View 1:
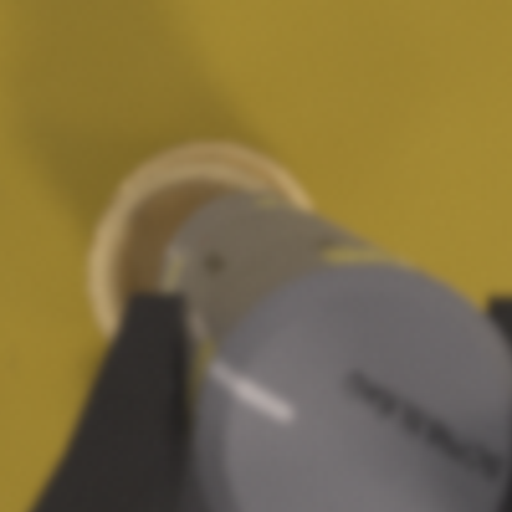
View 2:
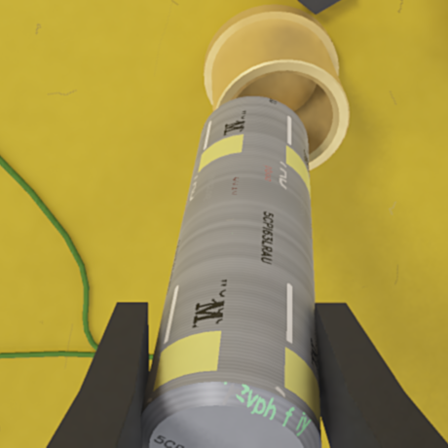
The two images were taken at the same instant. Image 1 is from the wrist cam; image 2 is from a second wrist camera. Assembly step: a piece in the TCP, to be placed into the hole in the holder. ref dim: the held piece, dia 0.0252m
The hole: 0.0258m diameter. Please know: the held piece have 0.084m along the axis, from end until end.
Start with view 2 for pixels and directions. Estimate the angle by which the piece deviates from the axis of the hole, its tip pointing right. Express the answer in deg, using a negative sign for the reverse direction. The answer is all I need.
6.5

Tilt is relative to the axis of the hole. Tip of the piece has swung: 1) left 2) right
2

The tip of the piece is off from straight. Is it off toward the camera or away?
away

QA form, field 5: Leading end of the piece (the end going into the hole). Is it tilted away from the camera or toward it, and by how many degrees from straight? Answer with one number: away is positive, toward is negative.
1.8°
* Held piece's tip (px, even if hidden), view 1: (250, 280)
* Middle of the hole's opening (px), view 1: (201, 274)
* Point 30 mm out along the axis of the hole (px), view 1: (188, 305)
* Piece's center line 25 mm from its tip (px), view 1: (272, 308)
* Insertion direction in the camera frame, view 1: [0.01, 0.06, 1.00]
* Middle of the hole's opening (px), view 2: (281, 122)
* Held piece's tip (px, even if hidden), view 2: (254, 139)
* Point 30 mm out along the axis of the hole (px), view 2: (296, 193)
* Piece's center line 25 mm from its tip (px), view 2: (248, 200)
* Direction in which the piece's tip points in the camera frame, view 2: [0.13, -0.54, 0.83]
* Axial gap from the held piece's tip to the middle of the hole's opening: 0.0077 m
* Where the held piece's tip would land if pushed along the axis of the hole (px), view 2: (251, 123)
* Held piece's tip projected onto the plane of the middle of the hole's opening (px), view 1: (251, 273)

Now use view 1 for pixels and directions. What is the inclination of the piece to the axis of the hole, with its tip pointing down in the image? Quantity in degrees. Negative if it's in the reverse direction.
-0.4
